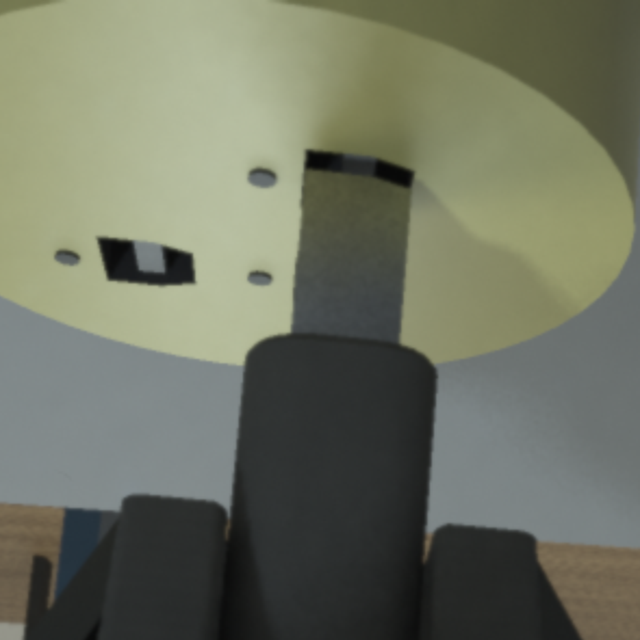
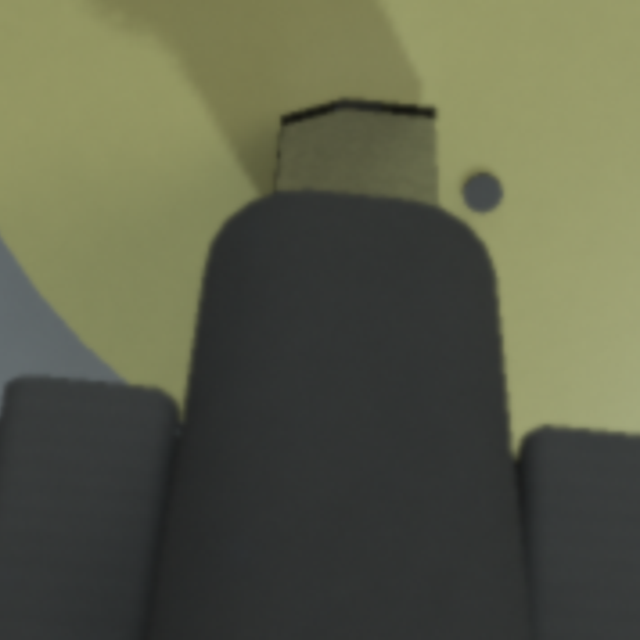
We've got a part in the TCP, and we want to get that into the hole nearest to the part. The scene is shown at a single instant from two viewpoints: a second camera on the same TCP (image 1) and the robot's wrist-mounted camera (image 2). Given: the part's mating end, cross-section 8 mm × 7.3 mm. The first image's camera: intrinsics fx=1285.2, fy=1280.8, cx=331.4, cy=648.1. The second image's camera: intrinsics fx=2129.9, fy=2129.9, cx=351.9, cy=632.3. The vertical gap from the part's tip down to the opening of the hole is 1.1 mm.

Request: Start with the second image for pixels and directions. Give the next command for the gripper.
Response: It's lined up and straight, so push it straight in.
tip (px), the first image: (355, 201)
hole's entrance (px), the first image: (356, 185)
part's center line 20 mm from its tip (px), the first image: (331, 477)
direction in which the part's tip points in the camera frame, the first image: [0.08, -0.99, 0.15]
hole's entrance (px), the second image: (351, 177)
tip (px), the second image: (351, 185)
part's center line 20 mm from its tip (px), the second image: (345, 389)
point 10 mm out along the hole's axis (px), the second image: (349, 269)
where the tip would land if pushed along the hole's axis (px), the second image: (351, 176)
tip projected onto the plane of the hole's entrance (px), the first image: (356, 186)
